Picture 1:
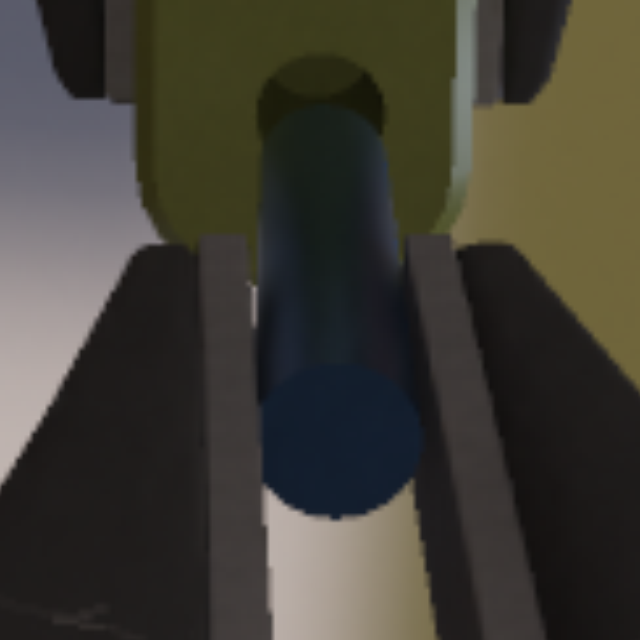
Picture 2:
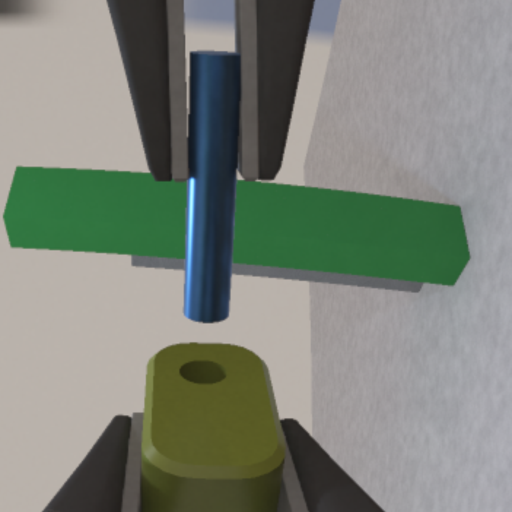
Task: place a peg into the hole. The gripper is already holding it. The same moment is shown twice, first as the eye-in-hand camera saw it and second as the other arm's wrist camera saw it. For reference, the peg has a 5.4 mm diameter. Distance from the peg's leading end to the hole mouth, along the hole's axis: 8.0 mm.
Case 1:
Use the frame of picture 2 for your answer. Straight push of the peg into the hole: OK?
Yes. It's lined up and straight, so slide it straight in.
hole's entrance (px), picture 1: (320, 115)
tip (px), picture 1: (323, 165)
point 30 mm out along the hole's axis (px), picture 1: (332, 353)
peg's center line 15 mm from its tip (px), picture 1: (329, 283)
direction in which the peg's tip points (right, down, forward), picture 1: [0.09, -0.28, 0.96]
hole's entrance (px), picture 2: (203, 371)
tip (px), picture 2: (206, 313)
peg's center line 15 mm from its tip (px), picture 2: (211, 189)
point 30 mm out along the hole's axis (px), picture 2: (213, 125)
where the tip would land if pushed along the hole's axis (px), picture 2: (203, 372)
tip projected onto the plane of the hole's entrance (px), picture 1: (320, 114)
